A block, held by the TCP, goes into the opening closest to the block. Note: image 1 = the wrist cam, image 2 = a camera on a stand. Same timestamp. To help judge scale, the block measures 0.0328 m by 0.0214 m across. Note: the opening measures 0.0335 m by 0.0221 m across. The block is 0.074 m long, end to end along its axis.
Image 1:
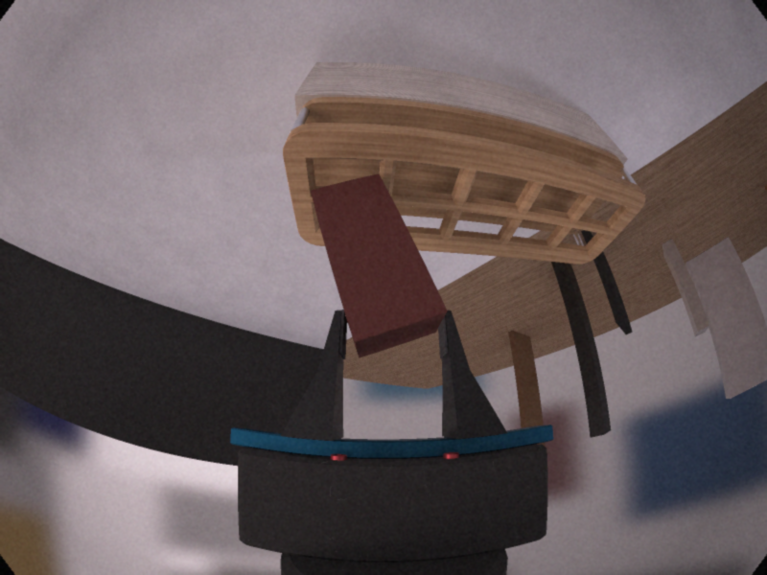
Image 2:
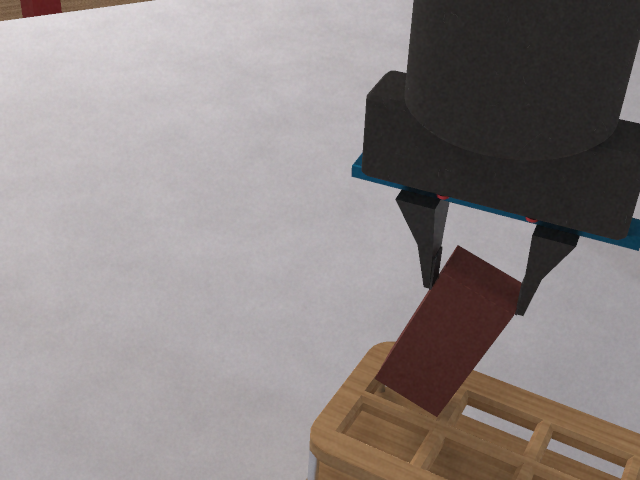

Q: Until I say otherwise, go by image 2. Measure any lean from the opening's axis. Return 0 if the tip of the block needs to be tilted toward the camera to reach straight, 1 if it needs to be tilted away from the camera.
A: 0
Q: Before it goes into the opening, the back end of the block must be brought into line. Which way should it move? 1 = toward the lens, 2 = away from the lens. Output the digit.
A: 2
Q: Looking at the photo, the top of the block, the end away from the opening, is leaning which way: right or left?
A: right
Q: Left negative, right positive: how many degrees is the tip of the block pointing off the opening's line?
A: -17.8°
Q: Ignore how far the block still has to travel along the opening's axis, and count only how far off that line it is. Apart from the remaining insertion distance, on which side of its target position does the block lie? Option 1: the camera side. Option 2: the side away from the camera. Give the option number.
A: 1
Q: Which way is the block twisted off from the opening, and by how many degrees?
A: Counterclockwise, 4.9°
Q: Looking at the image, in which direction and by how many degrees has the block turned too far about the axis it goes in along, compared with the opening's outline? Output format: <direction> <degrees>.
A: counterclockwise 4.9
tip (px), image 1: (346, 197)
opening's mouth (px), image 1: (345, 179)
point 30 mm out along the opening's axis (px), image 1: (339, 223)
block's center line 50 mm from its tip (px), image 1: (379, 282)
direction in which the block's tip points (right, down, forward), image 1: [-0.32, -0.84, 0.44]
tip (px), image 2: (413, 383)
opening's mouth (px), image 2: (412, 388)
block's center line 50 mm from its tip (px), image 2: (460, 315)
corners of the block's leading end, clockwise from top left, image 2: (390, 350), (450, 386), (436, 417), (374, 379)
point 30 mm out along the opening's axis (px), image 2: (419, 340)
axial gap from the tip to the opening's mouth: 8 mm
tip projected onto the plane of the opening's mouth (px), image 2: (411, 396)
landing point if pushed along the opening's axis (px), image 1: (348, 186)
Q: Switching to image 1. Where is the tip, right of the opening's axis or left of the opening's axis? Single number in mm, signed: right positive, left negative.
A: 2
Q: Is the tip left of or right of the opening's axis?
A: right
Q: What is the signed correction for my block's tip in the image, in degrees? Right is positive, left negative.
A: 18.7°
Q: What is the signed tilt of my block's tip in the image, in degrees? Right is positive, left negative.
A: -18.7°
